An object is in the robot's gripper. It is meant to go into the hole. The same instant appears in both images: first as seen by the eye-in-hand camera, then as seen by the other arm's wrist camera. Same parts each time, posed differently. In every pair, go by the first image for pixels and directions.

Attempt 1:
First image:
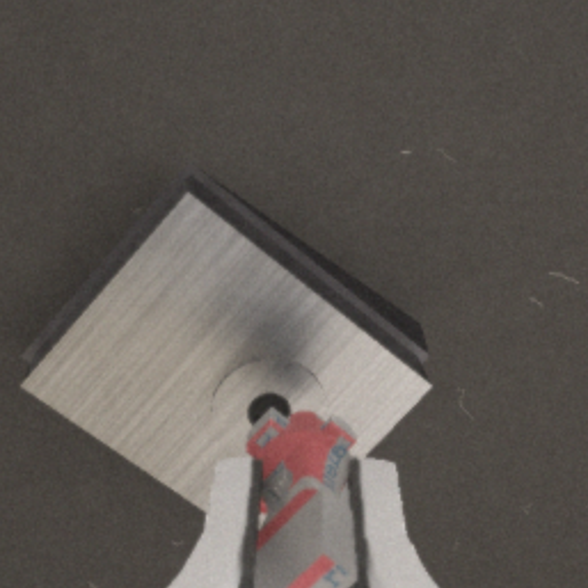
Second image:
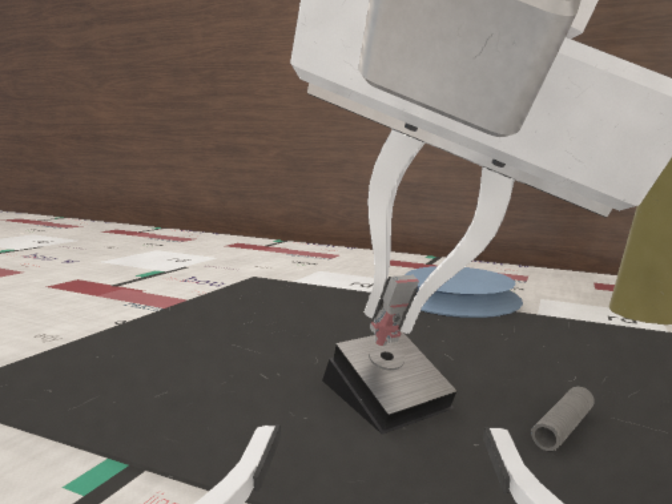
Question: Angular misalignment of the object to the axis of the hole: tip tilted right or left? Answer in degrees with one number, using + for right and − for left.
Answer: 6
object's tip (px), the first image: (304, 429)
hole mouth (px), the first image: (269, 412)
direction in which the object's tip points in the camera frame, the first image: [-0.01, -0.29, 0.96]

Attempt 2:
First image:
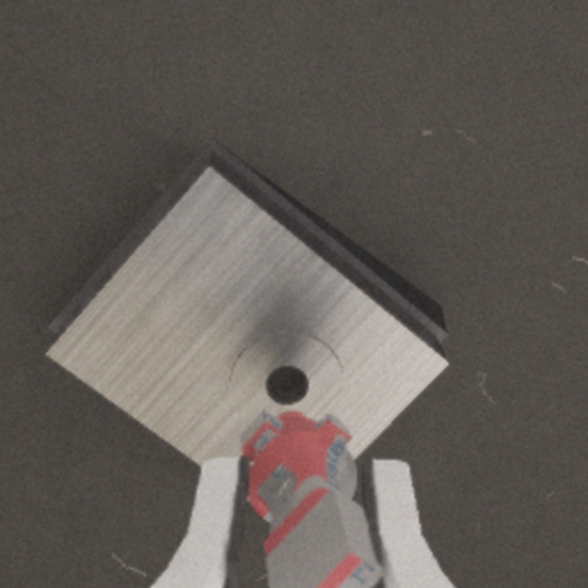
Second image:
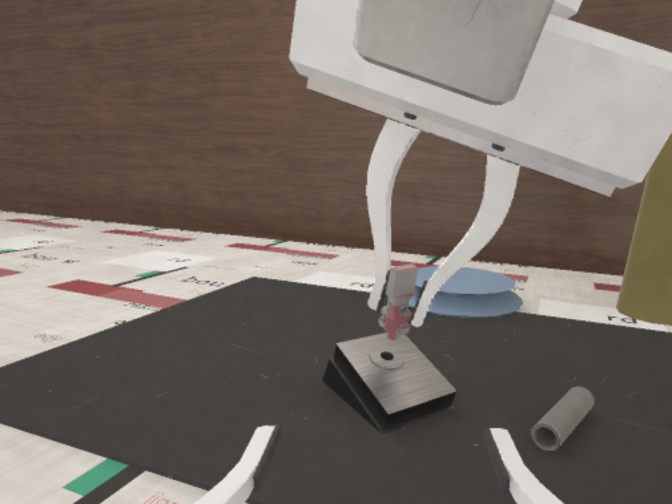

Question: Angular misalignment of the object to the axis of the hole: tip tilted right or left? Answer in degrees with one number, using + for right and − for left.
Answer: -4
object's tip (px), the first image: (291, 429)
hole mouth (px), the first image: (287, 385)
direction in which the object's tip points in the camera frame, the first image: [-0.14, -0.29, 0.95]

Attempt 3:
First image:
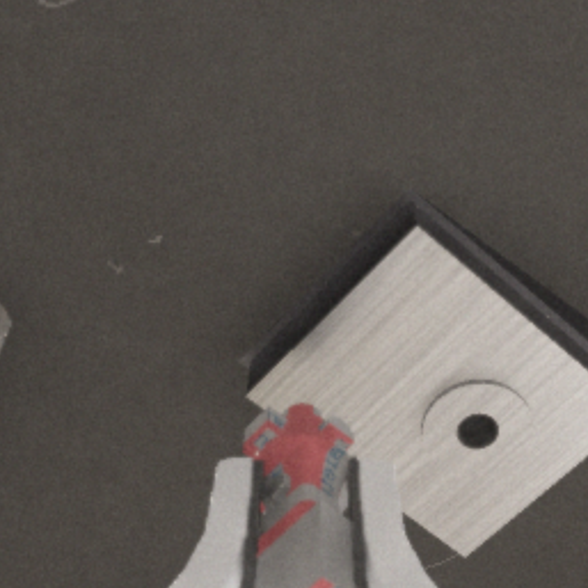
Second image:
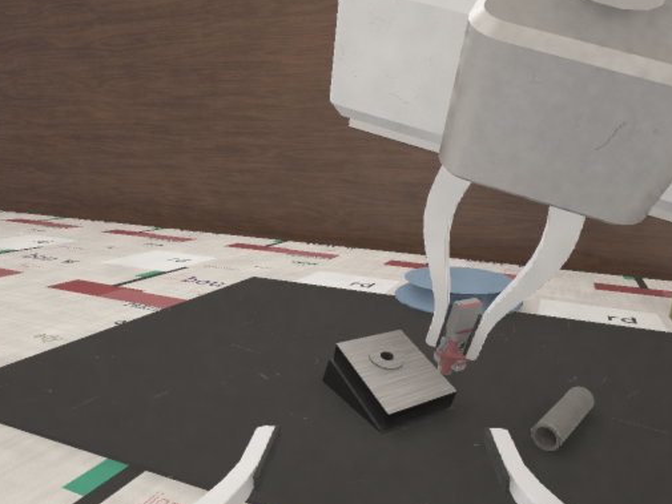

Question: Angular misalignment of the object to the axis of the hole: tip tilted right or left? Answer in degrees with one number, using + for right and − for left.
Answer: 0
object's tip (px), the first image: (302, 421)
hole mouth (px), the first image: (477, 431)
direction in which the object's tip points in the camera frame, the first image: [-0.01, -0.39, 0.92]

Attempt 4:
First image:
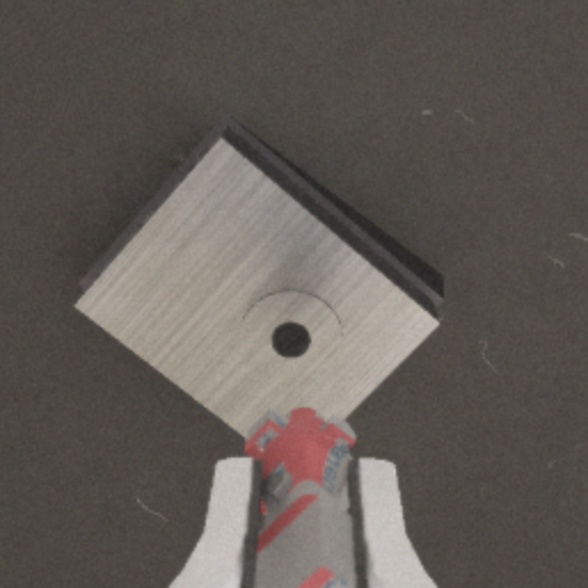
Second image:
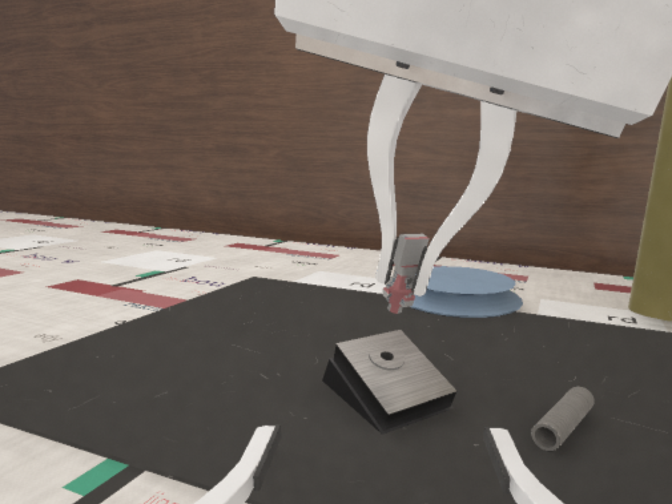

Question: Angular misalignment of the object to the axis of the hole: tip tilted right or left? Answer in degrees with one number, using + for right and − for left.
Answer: 0
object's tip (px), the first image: (304, 425)
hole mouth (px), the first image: (290, 340)
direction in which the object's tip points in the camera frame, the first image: [-0.01, -0.33, 0.94]
